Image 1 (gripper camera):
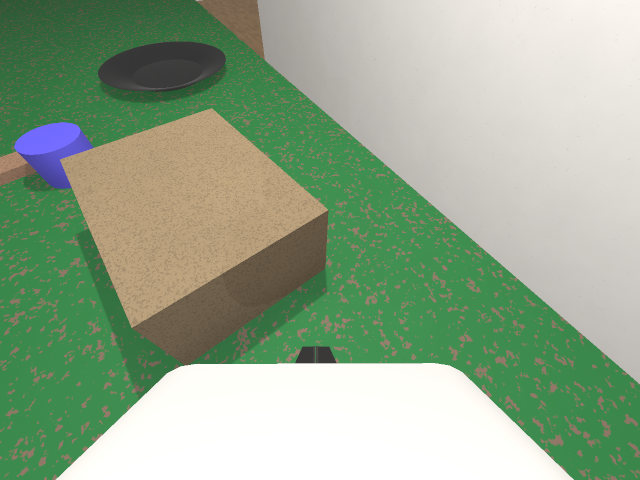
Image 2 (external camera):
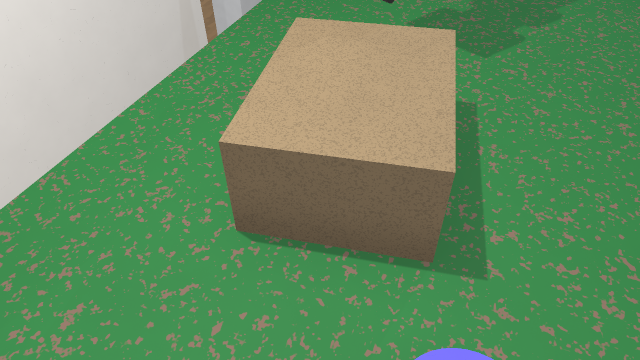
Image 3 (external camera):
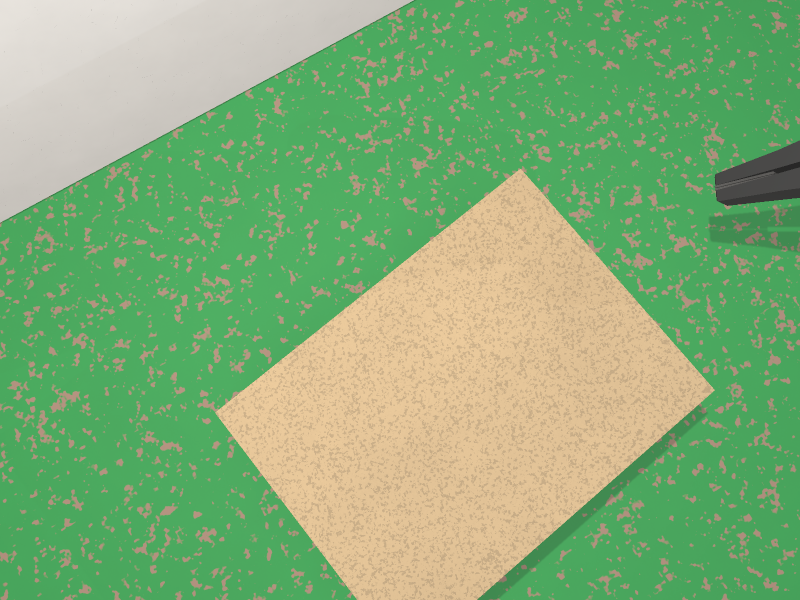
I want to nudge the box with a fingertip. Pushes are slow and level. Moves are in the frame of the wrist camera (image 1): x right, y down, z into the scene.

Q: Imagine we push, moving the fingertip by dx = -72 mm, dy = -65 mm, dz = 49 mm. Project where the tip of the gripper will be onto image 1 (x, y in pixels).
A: (208, 227)

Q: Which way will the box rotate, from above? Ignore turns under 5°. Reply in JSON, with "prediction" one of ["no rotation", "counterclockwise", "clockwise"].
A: {"prediction": "no rotation"}

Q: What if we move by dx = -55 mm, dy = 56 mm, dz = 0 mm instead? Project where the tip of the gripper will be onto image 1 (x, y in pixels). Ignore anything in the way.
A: (204, 470)

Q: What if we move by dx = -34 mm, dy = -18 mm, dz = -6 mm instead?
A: (243, 324)

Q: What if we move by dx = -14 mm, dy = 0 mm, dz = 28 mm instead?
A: (292, 336)

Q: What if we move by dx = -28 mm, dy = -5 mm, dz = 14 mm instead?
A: (264, 335)

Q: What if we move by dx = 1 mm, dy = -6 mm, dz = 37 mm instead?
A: (317, 321)

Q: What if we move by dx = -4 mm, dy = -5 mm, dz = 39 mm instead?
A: (310, 323)

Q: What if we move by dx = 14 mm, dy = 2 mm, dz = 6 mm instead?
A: (342, 355)

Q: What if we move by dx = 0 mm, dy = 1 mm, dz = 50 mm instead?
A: (316, 326)
